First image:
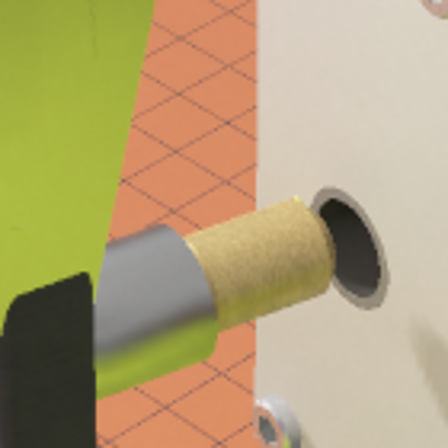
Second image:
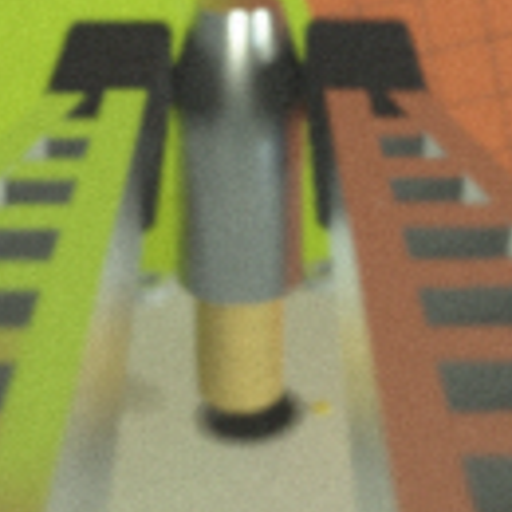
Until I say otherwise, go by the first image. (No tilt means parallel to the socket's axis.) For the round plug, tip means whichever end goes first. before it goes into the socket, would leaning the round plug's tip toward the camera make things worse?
yes
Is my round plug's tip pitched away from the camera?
No.
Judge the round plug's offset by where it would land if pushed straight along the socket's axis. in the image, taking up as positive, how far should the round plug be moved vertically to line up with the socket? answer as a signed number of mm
-1.6 mm
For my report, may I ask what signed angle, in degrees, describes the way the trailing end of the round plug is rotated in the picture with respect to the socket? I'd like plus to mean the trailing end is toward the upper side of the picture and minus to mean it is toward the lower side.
+3°
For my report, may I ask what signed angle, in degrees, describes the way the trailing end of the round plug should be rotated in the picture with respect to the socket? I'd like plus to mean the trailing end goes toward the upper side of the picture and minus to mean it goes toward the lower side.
-3°
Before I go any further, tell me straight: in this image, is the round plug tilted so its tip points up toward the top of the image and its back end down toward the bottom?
No
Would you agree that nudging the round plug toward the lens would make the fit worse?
Yes
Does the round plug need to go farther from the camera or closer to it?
Farther from the camera, by 2.4 mm.
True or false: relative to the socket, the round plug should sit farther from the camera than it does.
True
